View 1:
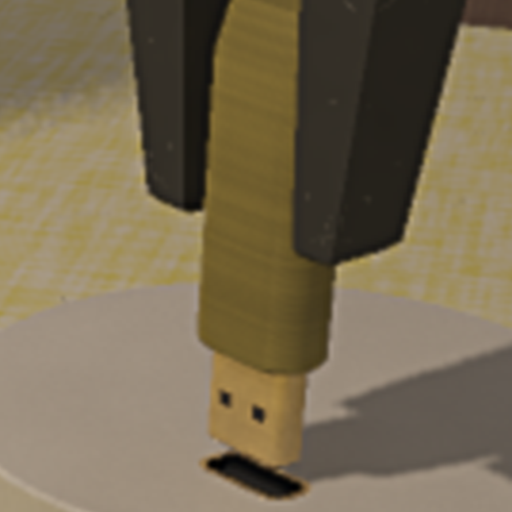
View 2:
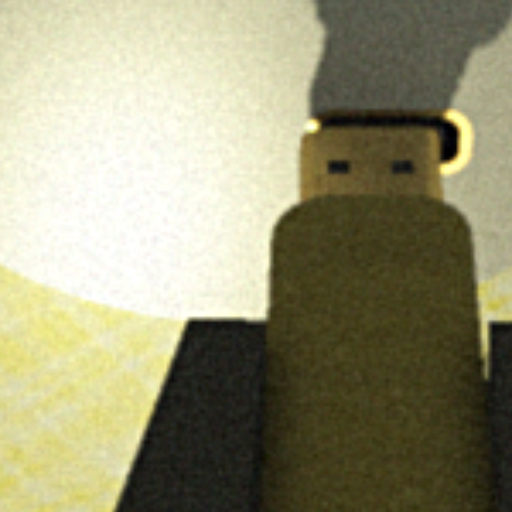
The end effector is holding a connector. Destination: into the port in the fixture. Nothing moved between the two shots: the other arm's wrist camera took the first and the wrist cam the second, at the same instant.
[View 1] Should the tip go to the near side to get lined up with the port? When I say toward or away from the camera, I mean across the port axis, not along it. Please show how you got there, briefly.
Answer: View 1: tip at (253, 446), port at (254, 475)
View 2: tip at (369, 148), port at (389, 141)
Let g be the gap along the axis, d the offset away from view 1's camera, and s the offset to the right in view 1
s ≈ -0.4 mm
In view 1 it looks 3.0 mm out along the axis: 0.91 g + 0.42 d = 3.0
In view 2 it looks 0.6 mm out along the axis: 0.61 g - 0.59 d - 0.53 s = 0.6
Solving: g = 2.4 mm, d = 1.9 mm
Answer: yes

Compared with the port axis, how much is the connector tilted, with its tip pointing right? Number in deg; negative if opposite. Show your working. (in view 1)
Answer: Tip at (253, 446)
30 mm back along its center line: (276, 166)
If it were straight, that would be at (272, 164)
The difference has a component of 3.9 px right
At about 10.19 px/mm, that's 3.9 / 10.19 = 0.4 mm
Its back end leans asin(0.4 / 30) = 1° that way, so its tip points left
Answer: -1
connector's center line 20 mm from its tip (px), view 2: (373, 325)
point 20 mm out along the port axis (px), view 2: (389, 313)
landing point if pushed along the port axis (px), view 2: (369, 129)
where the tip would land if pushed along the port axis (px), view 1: (251, 468)
